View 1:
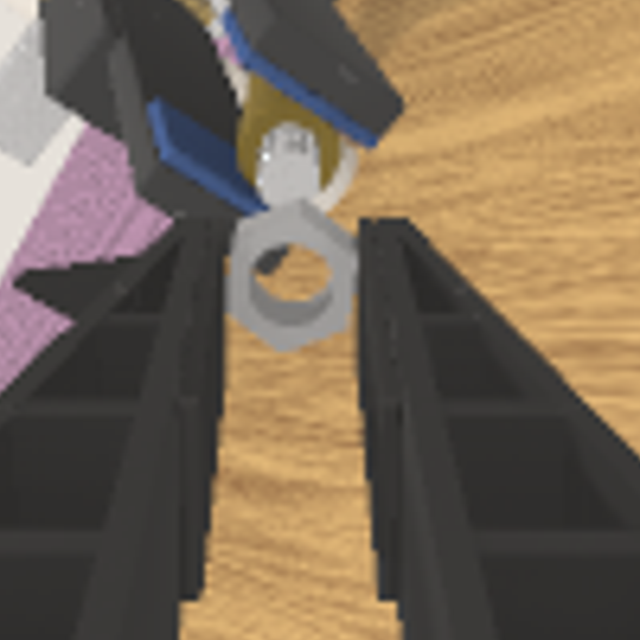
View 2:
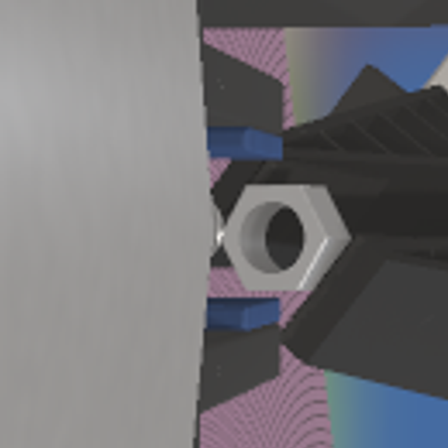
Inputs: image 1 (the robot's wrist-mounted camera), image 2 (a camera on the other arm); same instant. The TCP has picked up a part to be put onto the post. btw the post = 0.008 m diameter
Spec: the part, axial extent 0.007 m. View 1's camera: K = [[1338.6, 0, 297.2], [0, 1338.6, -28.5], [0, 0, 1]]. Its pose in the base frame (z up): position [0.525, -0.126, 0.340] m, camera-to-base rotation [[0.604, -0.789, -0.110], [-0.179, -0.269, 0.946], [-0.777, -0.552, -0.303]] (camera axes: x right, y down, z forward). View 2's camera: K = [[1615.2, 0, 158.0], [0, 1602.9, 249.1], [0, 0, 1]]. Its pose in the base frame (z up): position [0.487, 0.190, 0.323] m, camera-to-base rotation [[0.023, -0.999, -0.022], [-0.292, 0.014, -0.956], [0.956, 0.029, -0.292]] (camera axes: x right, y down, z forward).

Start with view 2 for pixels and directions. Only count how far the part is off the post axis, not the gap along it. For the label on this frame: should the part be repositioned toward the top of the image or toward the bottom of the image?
Top
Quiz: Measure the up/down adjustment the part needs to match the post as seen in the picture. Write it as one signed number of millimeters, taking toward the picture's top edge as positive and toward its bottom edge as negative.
+1 mm
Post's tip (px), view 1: (288, 182)
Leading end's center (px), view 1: (292, 262)
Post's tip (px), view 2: (192, 228)
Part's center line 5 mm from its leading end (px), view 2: (290, 238)
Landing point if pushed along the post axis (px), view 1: (293, 196)
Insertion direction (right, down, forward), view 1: [0.00, -0.14, 0.99]
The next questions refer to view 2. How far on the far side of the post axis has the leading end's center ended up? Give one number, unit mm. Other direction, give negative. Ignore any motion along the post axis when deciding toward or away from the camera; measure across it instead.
+2
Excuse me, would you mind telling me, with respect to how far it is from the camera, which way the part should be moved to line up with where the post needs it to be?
Nearer the camera
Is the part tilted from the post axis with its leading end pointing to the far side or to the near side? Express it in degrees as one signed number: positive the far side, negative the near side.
+1
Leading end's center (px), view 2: (271, 237)
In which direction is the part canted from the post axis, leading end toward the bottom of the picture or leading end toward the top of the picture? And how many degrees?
1° up
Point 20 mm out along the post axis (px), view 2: (273, 228)
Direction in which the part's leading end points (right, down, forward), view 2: [-0.51, -0.01, -0.86]
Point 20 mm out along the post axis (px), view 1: (287, 236)
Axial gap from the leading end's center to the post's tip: 23 mm
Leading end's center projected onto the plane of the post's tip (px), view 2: (179, 237)
